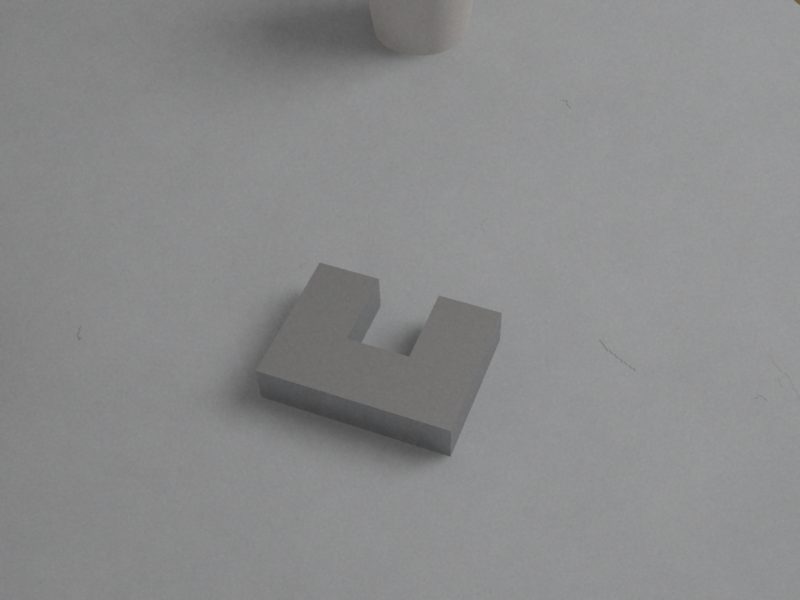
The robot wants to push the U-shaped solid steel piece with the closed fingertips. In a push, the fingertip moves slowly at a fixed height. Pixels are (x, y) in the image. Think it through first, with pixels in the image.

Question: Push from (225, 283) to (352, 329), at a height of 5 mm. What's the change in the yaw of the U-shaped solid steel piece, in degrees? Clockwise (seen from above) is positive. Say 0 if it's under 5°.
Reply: Center of mass: (379, 360)
Looking along the push, its line passes 13 mm left of the center of mass.
Pushing on the left turns it clockwise.
Answer: 10
